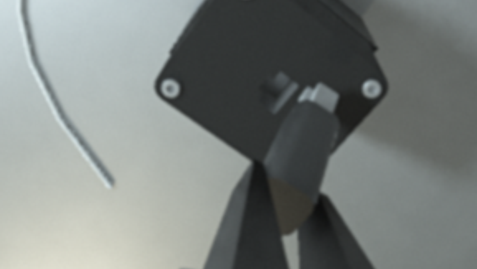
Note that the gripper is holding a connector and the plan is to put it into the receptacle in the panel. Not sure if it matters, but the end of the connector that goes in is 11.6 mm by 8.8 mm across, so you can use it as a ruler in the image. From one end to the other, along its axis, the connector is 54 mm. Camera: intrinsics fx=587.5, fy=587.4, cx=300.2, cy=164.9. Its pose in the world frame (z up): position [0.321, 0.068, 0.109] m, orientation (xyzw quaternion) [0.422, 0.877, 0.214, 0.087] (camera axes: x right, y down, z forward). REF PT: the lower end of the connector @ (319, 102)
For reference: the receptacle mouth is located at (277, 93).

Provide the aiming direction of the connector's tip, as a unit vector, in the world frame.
[-0.23, 0.10, -0.97]
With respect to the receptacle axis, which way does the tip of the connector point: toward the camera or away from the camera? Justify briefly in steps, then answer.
Tip at (319, 102)
50 mm back along its center line: (282, 198)
If it were straight, that would be at (331, 180)
The difference has a component of 18.4 px away from the camera
At about 3.79 px/mm, that's 18.4 / 3.79 = 4.9 mm
Its tail end leans asin(4.9 / 50) = 6° that way, so its tip points toward the camera
Answer: toward
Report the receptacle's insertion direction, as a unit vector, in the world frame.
[0.00, 0.00, -1.00]
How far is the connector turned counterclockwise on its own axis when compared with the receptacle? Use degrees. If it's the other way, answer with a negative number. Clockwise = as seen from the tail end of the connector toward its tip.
+7
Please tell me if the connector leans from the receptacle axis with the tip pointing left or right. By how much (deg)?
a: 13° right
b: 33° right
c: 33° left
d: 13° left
a
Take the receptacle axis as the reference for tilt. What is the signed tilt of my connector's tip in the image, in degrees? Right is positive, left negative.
13°
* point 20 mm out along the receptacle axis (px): (276, 116)
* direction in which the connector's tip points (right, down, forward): [0.20, -0.54, 0.82]
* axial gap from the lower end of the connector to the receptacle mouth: 9.4 mm
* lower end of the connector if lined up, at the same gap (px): (277, 103)
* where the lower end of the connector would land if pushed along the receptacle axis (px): (317, 91)
